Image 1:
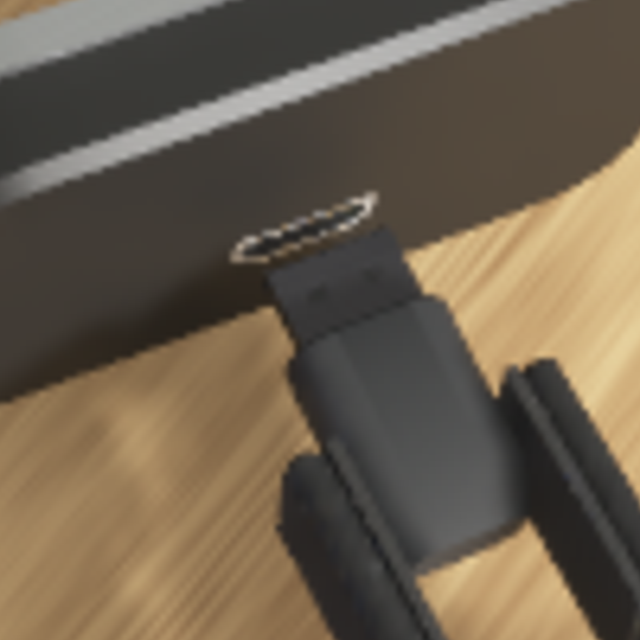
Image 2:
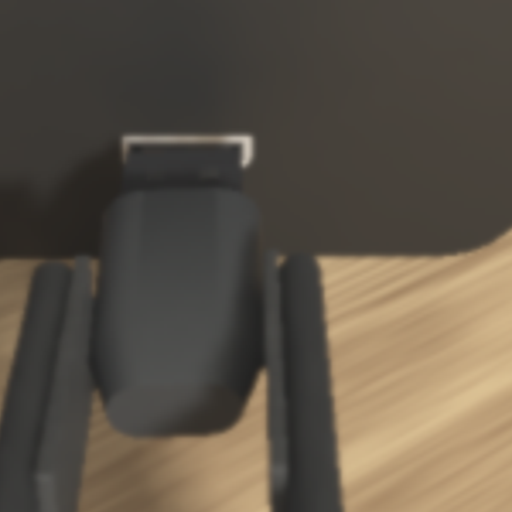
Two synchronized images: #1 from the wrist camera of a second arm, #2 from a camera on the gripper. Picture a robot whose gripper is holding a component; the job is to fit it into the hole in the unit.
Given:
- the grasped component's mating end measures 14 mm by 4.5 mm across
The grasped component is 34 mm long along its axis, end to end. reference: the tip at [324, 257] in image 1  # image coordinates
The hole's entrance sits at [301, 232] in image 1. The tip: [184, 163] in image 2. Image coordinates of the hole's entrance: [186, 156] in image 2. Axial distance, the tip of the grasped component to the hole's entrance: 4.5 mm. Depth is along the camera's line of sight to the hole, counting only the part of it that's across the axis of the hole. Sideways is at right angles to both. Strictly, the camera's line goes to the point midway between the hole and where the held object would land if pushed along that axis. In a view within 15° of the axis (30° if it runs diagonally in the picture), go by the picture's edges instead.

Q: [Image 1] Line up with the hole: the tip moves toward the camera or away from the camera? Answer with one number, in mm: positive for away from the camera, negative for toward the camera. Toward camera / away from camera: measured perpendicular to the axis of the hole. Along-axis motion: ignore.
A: 3.0

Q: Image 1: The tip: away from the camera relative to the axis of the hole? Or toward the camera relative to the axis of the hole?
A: toward

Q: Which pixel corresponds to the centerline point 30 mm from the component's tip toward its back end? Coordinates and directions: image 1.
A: [452, 515]

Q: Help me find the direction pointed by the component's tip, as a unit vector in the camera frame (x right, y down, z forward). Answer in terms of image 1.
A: [-0.34, -0.82, 0.45]

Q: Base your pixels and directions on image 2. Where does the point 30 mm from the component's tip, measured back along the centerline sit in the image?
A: [176, 378]

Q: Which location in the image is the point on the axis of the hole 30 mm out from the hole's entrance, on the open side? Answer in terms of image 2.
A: [179, 362]

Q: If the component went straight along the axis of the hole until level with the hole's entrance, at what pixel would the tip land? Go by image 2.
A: [185, 136]

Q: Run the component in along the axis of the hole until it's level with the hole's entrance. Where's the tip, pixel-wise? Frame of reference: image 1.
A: [305, 219]
